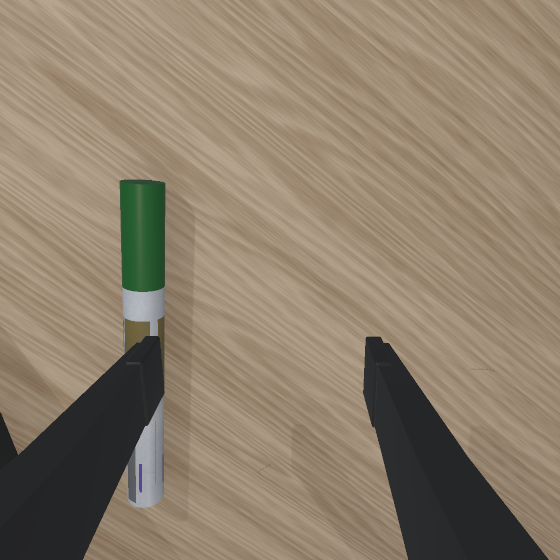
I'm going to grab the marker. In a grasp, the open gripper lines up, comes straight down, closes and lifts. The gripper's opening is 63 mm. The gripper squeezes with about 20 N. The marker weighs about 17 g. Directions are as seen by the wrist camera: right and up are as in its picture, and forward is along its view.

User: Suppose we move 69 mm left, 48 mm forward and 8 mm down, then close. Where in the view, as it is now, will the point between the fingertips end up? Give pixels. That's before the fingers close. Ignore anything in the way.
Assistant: [99, 362]

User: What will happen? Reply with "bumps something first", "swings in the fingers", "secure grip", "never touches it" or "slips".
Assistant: secure grip
